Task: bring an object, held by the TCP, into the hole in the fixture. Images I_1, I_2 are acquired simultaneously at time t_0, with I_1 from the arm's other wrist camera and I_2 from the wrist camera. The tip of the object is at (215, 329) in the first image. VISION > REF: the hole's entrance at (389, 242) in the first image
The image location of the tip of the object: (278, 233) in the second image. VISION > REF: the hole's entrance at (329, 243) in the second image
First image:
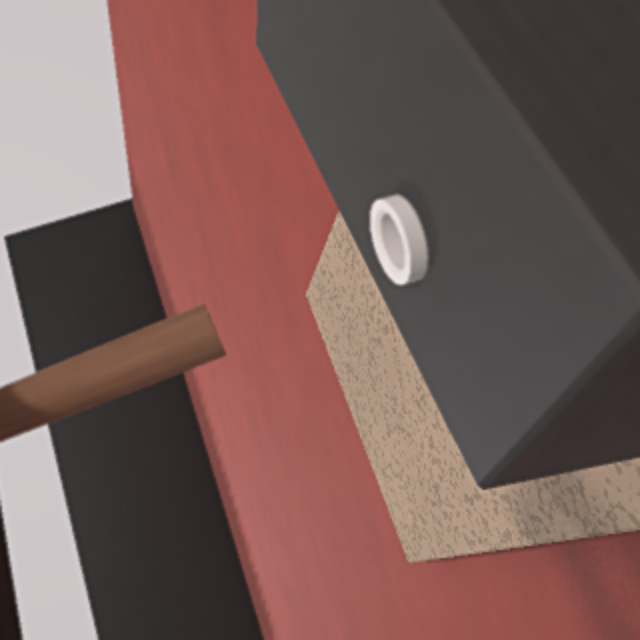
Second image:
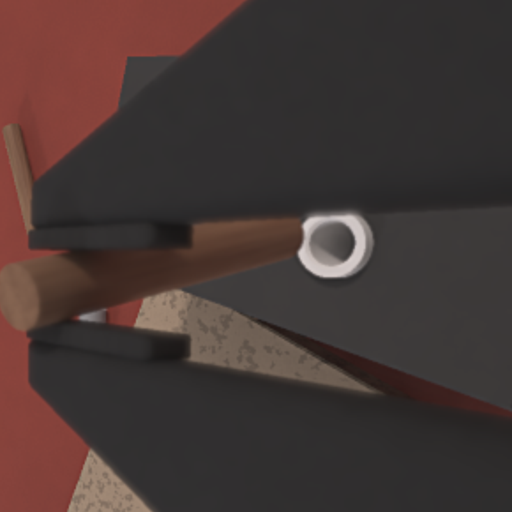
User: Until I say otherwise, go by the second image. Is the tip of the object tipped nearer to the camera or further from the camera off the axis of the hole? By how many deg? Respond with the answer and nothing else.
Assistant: 1° further
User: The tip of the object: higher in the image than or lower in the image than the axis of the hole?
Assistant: Higher
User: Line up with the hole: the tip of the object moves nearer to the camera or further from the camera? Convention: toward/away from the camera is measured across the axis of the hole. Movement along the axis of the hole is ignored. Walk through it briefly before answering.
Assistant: The second image: tip at (278, 233), hole at (329, 243)
The first image: tip at (215, 329), hole at (389, 242)
Let g be the gap along the axis, d the offset away from the second image's camera, and s the offset downward in the second image
s ≈ -1.0 mm
In the second image it looks 6.3 mm out along the axis: 0.51 g + 0.86 d + 0.01 s = 6.3
In the first image it looks 21.9 mm out along the axis: 0.95 g + 0.2 d + 0.25 s = 21.9
Solving: g = 24.9 mm, d = -7.4 mm
So: Further
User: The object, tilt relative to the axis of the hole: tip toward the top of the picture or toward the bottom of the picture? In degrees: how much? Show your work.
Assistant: Tip at (278, 233)
30 mm back along its center line: (127, 270)
If it were straight, that would be at (123, 224)
The difference has a component of 45.4 px toward the bottom of the picture
At about 8.3 px/mm, that's 45.4 / 8.3 = 5.5 mm
Its back end leans asin(5.5 / 30) = 11° that way, so its tip points toward the top of the picture
So: 11° up
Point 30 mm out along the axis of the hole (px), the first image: (164, 303)
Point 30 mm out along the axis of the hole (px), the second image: (210, 237)
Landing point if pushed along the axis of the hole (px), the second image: (376, 239)
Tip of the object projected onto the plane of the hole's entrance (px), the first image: (416, 277)
